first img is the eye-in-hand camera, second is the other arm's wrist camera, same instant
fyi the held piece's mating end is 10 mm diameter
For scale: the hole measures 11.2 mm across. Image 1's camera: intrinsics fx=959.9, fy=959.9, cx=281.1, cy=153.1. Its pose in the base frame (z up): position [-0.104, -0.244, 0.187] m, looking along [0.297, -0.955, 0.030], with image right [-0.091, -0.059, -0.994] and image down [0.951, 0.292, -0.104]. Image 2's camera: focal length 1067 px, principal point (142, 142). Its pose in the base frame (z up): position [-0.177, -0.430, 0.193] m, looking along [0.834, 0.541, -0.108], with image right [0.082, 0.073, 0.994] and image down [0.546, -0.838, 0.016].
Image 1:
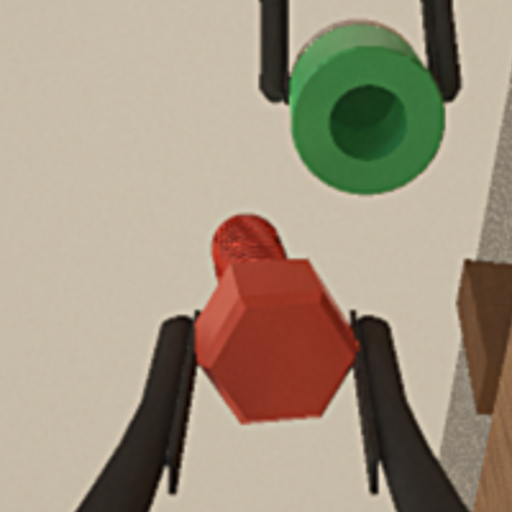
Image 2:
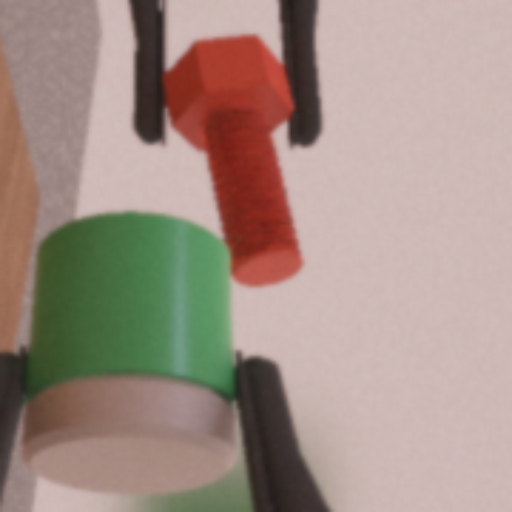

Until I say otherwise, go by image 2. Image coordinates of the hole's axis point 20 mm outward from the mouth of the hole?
(136, 112)
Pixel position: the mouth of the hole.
(133, 256)
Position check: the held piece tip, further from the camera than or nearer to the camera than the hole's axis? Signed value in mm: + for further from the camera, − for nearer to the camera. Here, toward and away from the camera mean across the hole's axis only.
17.0
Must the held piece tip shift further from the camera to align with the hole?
no
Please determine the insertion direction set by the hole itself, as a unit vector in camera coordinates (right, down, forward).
[-0.01, 0.84, -0.55]
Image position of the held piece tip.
(268, 271)
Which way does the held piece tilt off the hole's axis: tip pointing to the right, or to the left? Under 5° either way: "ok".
right
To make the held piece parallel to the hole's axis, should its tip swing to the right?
no
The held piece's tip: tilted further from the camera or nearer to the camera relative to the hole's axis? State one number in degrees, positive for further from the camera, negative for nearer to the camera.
1
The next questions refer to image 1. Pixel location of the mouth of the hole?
(368, 123)
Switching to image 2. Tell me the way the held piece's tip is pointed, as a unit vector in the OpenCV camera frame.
[0.14, 0.83, -0.53]
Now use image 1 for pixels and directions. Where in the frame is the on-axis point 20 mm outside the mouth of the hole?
(382, 167)
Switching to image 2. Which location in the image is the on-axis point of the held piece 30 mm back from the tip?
(225, 85)
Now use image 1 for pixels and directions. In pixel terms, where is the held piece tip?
(245, 244)
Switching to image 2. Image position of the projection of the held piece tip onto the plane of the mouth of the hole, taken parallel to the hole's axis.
(270, 316)
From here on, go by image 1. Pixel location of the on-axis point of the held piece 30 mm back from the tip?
(277, 346)
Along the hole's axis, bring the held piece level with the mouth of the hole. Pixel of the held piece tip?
(246, 227)
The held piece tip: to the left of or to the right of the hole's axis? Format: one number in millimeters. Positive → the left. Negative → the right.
18.6
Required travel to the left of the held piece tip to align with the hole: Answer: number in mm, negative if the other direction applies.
-18.6
